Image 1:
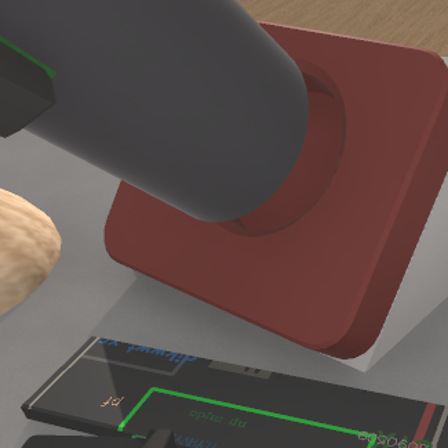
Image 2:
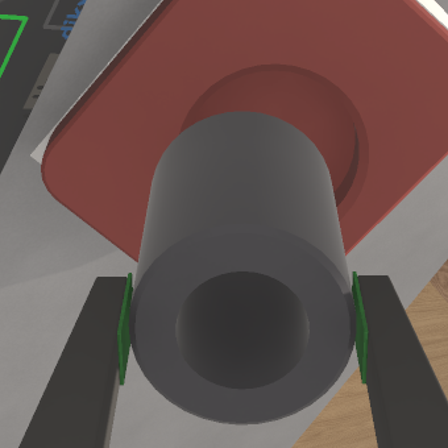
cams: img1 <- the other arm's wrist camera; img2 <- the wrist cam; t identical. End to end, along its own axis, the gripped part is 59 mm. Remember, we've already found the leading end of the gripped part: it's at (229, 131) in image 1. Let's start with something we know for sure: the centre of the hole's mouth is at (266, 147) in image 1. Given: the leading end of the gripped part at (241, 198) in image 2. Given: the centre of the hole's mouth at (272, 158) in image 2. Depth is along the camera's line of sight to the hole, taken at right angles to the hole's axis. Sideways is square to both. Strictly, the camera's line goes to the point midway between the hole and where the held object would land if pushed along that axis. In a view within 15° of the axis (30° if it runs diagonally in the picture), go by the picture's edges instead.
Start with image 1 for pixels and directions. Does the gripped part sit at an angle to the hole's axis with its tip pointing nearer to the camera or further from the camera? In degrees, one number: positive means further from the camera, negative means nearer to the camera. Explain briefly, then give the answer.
Tip at (229, 131)
30 mm back along its center line: (115, 46)
If it were straight, that would be at (113, 44)
The difference has a component of 2.4 px nearer to the camera
At about 3.91 px/mm, that's 2.4 / 3.91 = 0.6 mm
Its tail end leans asin(0.6 / 30) = 1° that way, so its tip points further from the camera
Final answer: 1
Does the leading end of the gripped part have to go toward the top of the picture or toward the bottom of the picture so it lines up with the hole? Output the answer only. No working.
Up
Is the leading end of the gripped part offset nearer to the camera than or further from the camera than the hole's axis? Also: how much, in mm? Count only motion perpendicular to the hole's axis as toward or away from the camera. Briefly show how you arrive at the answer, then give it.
Image 1: tip at (229, 131), hole at (266, 147)
Image 2: tip at (241, 198), hole at (272, 158)
Let g be the gap along the axis, d the offset away from image 1's camera, and s the offset downward in image 1
s ≈ 2.1 mm
In image 1 it looks 7.7 mm out along the axis: 0.7 g + 0.71 d - 0.01 s = 7.7
In image 2 it looks -7.4 mm across the axis (right is positive): 0.9 d - 0.43 s = -7.4
Solving: g = 18.4 mm, d = -7.2 mm
Final answer: Nearer, 7.2 mm
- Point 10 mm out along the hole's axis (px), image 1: (240, 126)
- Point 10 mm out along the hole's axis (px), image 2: (274, 174)
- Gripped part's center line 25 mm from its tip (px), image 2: (242, 247)
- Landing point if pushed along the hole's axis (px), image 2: (240, 168)
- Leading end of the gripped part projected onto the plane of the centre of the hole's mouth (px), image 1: (280, 169)
